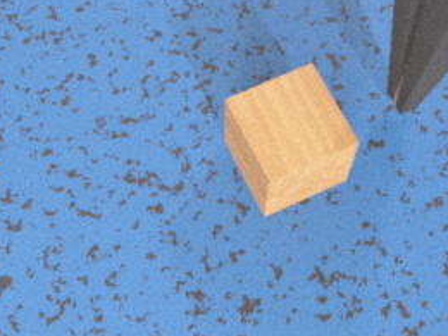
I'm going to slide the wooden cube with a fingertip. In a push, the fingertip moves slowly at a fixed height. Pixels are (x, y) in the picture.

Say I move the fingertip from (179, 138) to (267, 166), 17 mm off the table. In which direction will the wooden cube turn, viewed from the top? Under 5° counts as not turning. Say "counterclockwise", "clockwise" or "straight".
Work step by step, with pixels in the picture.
In the picture, it goes mostly right.
The center of mass is at (287, 141). Projected to the push's height, it's at (288, 137).
The push's line passes below the center of mass.
Pushing right, below the center of mass, turns it counterclockwise.
Answer: counterclockwise
